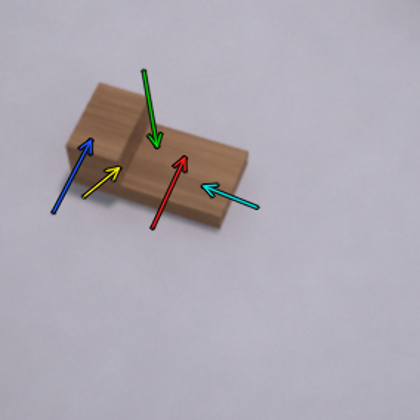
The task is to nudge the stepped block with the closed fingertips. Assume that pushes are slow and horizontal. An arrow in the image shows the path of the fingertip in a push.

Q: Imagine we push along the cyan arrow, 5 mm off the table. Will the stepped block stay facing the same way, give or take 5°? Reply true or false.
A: true

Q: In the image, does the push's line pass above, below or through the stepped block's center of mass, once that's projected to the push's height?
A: Through it

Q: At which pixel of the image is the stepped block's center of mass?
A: (141, 154)

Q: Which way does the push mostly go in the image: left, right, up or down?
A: left
